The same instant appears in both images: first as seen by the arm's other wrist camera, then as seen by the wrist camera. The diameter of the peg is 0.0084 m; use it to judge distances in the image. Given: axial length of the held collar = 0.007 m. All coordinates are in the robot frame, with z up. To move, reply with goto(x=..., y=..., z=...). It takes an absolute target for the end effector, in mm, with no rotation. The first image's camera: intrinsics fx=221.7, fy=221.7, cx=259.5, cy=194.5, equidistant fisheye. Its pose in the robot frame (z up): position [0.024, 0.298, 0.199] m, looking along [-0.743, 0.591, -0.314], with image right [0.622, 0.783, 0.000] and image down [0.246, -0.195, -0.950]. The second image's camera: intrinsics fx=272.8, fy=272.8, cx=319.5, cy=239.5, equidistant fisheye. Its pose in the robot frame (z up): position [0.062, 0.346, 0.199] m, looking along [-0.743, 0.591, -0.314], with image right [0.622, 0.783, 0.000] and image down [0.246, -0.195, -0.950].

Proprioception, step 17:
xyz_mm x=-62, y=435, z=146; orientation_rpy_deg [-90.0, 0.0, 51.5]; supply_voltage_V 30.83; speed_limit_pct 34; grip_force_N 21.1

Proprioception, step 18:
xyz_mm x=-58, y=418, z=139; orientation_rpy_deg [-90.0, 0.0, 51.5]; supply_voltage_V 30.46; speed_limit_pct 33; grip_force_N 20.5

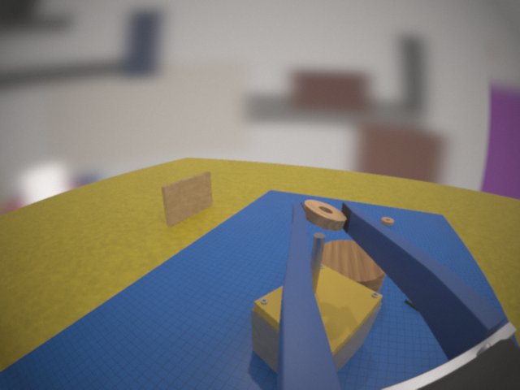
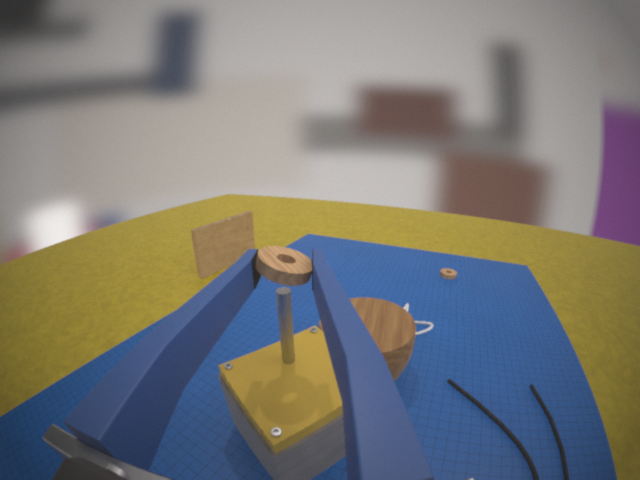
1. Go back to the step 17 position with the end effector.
goto(x=-62, y=435, z=146)

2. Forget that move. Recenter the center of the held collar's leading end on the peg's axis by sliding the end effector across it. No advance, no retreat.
goto(x=-58, y=417, z=139)
